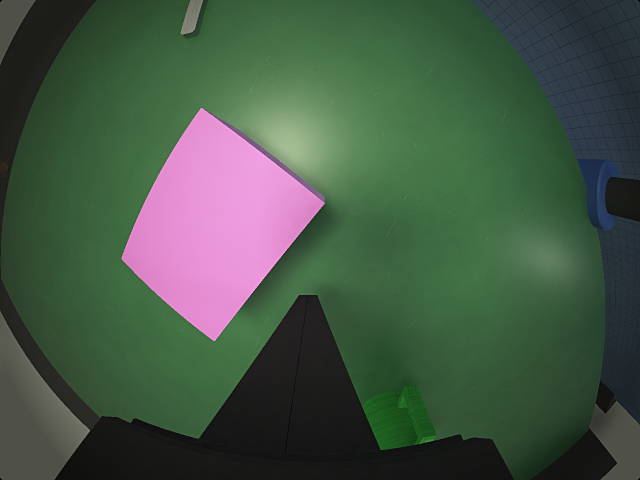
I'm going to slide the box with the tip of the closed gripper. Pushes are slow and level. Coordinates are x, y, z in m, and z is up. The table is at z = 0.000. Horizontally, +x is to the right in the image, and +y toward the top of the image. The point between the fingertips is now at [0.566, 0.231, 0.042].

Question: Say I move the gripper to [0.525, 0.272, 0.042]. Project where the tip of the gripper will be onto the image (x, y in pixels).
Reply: [237, 232]

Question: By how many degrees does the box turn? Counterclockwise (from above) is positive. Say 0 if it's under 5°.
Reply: 8

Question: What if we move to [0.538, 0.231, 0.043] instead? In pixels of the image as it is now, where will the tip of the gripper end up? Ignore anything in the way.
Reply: [263, 297]

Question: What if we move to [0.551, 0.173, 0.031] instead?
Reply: [290, 359]

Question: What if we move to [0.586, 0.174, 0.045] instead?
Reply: [337, 369]

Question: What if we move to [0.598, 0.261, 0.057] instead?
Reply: [367, 260]

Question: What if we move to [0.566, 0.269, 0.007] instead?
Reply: [310, 227]

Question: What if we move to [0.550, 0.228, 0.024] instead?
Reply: [286, 289]
